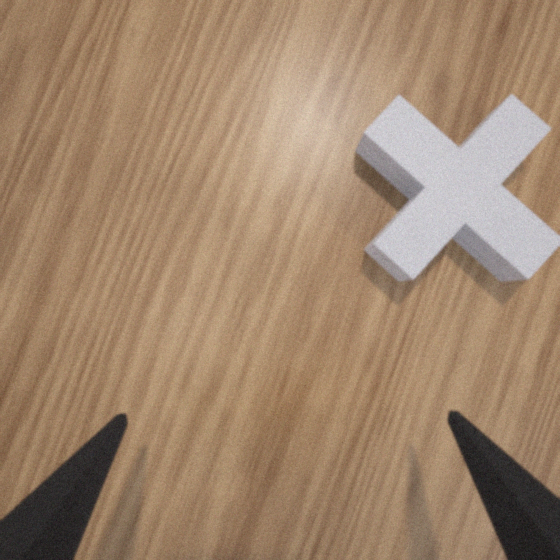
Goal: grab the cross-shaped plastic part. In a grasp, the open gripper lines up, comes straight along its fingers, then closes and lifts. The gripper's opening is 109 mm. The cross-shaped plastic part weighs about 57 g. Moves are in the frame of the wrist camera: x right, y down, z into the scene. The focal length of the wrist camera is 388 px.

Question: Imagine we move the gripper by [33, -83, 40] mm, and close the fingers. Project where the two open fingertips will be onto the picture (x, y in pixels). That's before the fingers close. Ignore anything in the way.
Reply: [236, 199] and [483, 195]

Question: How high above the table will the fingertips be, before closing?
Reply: 4 mm

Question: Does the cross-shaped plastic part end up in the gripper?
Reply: No
